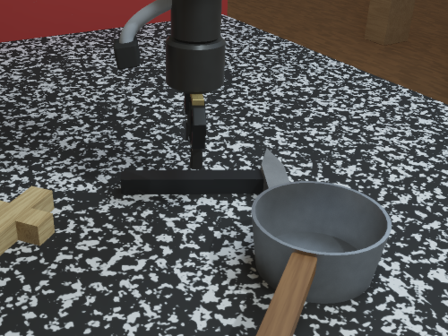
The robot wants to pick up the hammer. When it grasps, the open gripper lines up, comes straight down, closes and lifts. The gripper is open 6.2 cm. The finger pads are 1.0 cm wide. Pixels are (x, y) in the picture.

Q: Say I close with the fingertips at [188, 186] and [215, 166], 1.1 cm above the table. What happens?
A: A finger hits the hammer on the way in.
